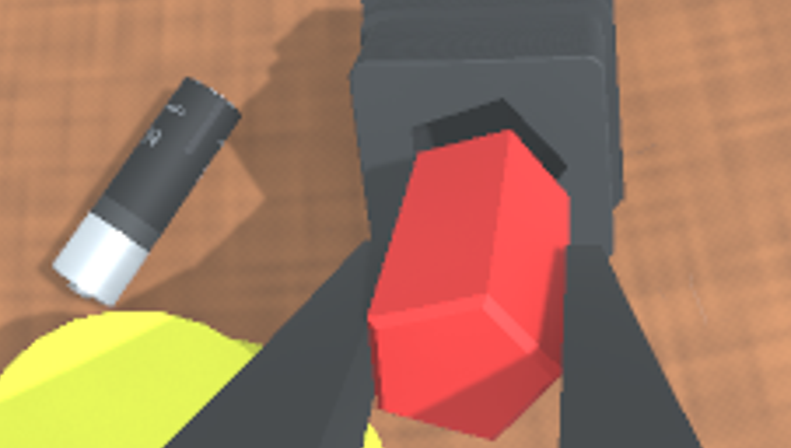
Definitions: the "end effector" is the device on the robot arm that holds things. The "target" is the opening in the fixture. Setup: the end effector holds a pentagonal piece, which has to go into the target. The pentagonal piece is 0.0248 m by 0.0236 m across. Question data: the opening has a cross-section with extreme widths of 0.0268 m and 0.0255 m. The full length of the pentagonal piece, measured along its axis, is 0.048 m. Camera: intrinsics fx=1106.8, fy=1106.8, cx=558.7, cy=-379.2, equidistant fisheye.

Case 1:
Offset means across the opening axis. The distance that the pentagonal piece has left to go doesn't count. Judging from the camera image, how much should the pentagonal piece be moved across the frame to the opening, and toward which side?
1.2 mm toward the left

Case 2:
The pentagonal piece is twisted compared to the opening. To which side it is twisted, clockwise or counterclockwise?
Clockwise

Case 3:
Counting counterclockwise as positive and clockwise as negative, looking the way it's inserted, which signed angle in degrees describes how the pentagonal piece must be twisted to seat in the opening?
3.2°
